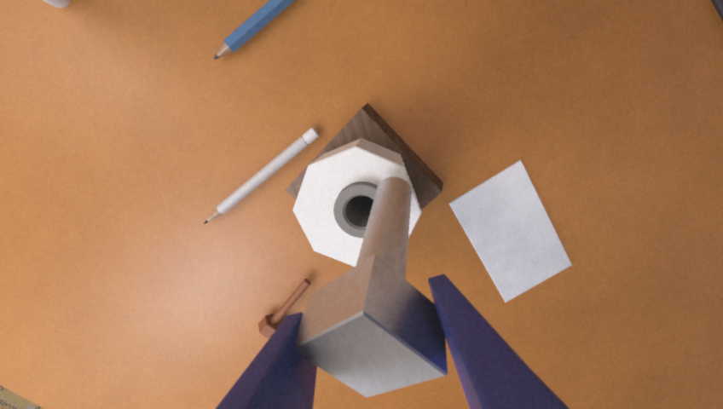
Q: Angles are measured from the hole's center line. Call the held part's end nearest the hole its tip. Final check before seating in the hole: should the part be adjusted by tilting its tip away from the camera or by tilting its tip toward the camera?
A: It should be adjusted by tilting its tip 15° away from the camera.
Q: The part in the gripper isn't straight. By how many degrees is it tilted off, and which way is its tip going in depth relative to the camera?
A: 15°, tip toward the camera
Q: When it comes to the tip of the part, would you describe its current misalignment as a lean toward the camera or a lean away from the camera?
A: Toward
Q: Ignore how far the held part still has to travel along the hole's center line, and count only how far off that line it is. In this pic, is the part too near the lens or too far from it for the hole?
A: Too near
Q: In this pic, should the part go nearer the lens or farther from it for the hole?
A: Farther
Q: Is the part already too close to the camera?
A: Yes
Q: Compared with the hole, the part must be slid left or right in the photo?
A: Left
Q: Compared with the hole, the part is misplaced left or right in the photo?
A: Right
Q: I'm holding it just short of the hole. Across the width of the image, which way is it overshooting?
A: To the right.
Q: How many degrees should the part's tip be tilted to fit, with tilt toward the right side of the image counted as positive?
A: -5°
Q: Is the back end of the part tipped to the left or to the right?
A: left
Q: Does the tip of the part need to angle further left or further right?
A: Further left
